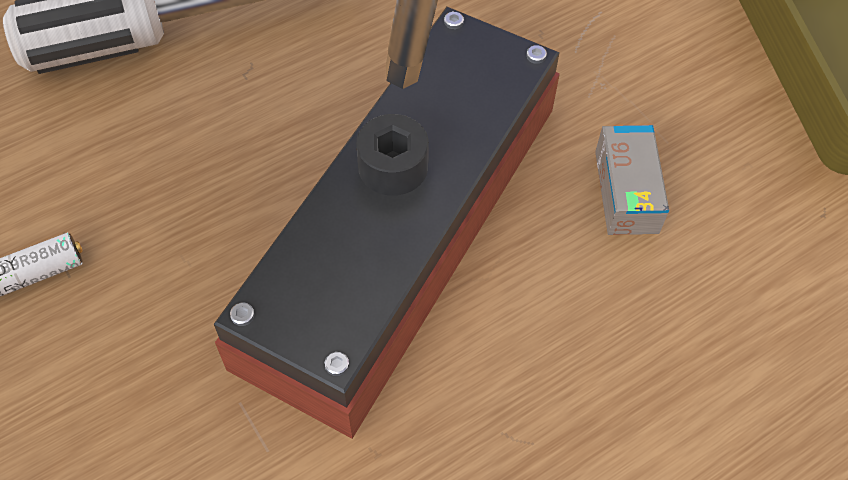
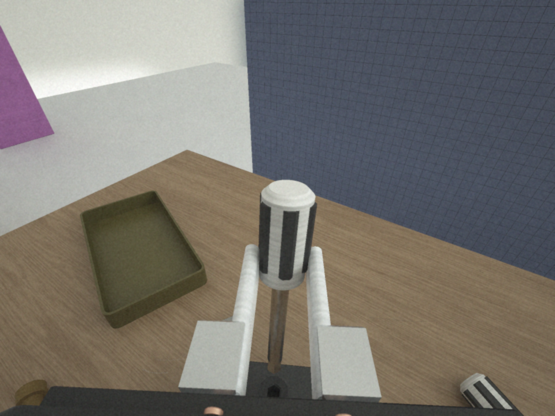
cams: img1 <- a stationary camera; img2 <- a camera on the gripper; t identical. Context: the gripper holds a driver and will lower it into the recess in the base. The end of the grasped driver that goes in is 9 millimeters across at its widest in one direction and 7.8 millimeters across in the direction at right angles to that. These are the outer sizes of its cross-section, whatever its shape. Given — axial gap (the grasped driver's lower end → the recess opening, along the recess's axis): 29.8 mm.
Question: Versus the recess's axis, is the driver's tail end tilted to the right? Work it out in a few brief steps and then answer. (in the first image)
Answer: Leading end at [401, 74]
20 mm back along its center line: [411, 25]
If it were straight, that would be at [400, 17]
The difference has a component of 11.1 px to the right
At about 4.35 px/mm, that's 11.1 / 4.35 = 2.6 mm
Its tail end leans asin(2.6 / 20) = 7° that way, so its leading end points to the left
Answer: Yes

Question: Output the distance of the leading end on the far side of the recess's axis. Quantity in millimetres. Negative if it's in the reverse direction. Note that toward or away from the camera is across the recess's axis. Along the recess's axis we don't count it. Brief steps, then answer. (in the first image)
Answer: The first image: leading end at [401, 74], recess at [392, 141]
The second image: leading end at [274, 367], recess at [273, 392]
Let g be the gap along the axis, d the offset away from the first image's camera, and s the offset to the right in the first image
s ≈ 2.7 mm
In the first image it looks 16.4 mm out along the axis: 0.6 g + 0.8 d - 0.01 s = 16.4
In the second image it looks 0.4 mm across the axis (right is positive): -0.91 d - 0.42 s = 0.4
Solving: g = 29.6 mm, d = -1.7 mm
Answer: -1.7

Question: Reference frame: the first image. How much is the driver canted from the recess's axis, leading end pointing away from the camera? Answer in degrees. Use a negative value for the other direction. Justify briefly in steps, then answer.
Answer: Leading end at [401, 74]
20 mm back along its center line: [411, 25]
If it were straight, that would be at [400, 17]
The difference has a component of 7.3 px nearer to the camera
At about 3.24 px/mm, that's 7.3 / 3.24 = 2.3 mm
Its tail end leans asin(2.3 / 20) = 7° that way, so its leading end points further from the camera
Answer: 7

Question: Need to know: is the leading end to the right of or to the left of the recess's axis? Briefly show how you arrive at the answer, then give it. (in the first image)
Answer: Leading end at [401, 74], recess at [392, 141]
Gap along the axis ≈ 29.8 mm
Pushed straight in, it lands at [402, 146]
Its miss has a component of 9.8 px to the right
Scale that way ≈ 3.64 px/mm
Offset = 9.8 / 3.64 = 2.7 mm
Answer: Right
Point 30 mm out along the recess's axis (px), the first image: [390, 69]
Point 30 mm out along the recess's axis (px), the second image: [273, 372]
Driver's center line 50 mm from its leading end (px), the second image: [278, 309]
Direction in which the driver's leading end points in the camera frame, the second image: [-0.06, 0.88, 0.46]
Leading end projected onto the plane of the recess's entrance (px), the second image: [273, 386]

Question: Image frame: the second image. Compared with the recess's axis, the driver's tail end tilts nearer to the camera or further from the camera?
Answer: Further
